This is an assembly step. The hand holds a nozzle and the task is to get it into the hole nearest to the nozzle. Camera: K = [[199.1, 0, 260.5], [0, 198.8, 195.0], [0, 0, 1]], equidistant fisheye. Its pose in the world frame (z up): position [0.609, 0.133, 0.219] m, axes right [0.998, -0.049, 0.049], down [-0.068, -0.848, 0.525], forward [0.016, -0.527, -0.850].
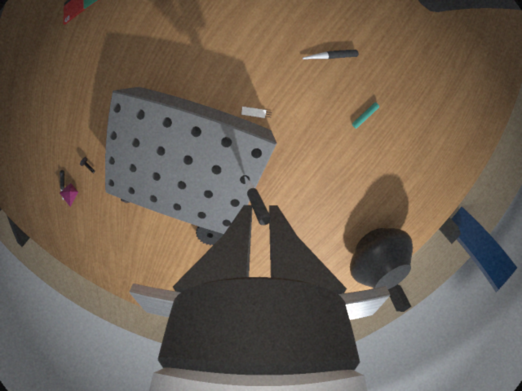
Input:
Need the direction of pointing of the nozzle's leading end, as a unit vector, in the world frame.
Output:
[-0.22, 0.01, -0.98]

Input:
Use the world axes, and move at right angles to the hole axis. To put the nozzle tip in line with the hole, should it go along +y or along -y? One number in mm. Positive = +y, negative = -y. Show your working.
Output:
Move right ≈ -0.2 mm, along [0.99, -0.13, 0.00]
Move to the far side ≈ 3.4 mm, along [-0.13, -0.99, 0.00]
y: -0.2 × -0.13 + 3.4 × -0.99 = -3.3 mm
=> -3.3

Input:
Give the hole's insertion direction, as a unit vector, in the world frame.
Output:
[0.00, 0.00, -1.00]

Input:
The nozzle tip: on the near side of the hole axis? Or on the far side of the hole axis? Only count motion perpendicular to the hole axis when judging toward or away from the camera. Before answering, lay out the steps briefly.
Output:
Leading end at (245, 177), hole at (244, 179)
Gap along the axis ≈ 1.7 mm
Pushed straight in, it lands at (245, 176)
Its miss has a component of 3.2 px to the near side
Scale that way ≈ 0.96 px/mm
Offset = 3.2 / 0.96 = 3.3 mm
=> near side

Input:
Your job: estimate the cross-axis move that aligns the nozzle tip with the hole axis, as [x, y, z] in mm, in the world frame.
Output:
[-0.7, -3.3, 0.0]

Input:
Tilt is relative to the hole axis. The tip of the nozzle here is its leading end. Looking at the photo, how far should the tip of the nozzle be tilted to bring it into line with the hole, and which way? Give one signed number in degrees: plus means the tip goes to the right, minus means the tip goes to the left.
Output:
12°

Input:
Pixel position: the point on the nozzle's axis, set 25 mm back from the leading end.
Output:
(251, 190)

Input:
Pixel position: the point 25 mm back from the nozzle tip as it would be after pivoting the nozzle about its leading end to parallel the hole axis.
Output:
(244, 191)
